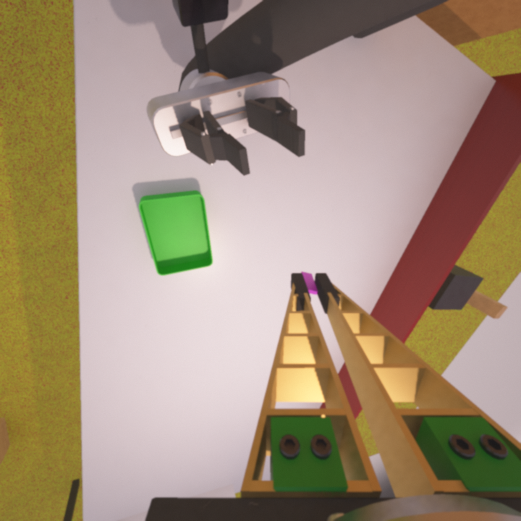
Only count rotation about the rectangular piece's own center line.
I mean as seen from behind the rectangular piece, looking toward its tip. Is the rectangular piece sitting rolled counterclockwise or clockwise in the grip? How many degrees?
clockwise, 13°

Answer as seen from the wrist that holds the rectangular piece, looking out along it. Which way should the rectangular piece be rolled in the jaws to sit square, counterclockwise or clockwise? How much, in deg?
counterclockwise, 13°
